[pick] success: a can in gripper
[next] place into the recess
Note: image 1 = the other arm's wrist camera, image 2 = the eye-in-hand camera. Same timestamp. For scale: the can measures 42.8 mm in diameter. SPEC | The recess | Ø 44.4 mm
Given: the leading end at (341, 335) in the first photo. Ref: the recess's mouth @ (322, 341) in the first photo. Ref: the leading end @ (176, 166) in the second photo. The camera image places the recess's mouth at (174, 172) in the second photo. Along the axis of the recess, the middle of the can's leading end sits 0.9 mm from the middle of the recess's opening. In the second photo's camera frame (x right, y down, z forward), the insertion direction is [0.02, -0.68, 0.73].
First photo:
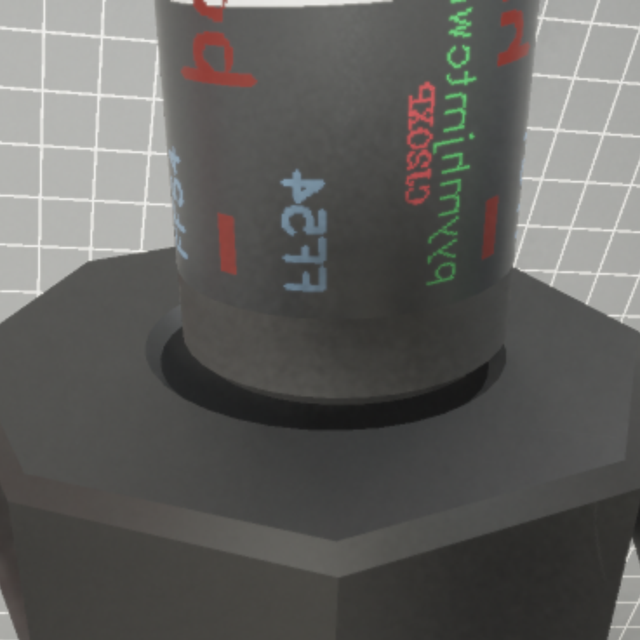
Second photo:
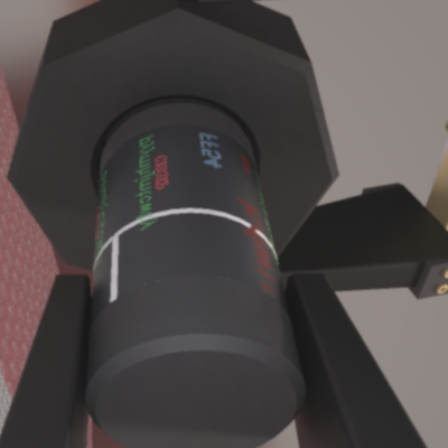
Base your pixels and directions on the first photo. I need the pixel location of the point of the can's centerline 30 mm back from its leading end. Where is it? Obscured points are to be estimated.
(342, 107)
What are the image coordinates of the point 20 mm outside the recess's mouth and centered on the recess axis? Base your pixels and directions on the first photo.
(327, 196)
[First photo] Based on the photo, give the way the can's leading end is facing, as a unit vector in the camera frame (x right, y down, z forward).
[0.07, 0.86, 0.51]
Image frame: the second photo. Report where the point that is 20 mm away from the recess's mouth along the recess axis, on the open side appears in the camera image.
(178, 215)
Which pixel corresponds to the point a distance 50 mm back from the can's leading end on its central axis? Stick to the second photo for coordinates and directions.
(186, 297)
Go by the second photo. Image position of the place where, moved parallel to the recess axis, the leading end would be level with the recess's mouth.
(175, 164)
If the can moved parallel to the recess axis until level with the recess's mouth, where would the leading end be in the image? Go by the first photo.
(341, 341)
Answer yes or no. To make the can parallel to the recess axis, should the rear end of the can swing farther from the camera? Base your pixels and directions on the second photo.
No
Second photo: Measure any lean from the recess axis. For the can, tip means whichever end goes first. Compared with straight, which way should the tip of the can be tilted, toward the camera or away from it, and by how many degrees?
Away from the camera, 2°
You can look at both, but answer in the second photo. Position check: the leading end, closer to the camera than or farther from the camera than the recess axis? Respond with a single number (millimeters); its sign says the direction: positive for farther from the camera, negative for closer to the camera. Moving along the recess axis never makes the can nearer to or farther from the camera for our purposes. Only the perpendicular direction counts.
-2.5
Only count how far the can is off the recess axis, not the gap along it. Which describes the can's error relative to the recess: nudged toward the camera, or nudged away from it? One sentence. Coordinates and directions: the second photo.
It's nudged toward the camera.
